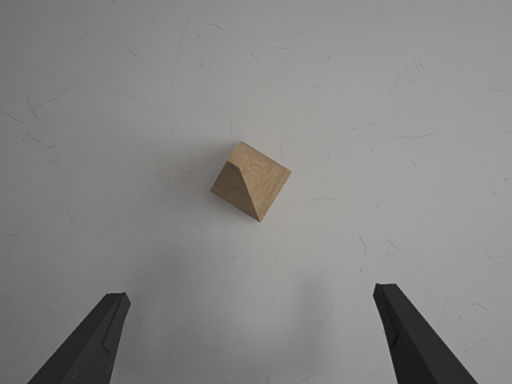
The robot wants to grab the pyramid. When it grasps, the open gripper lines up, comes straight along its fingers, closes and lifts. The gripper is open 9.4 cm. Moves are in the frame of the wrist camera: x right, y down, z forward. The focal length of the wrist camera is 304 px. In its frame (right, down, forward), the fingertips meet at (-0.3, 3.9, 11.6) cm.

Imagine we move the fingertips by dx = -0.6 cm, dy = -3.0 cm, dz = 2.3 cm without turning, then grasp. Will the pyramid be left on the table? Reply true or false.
true
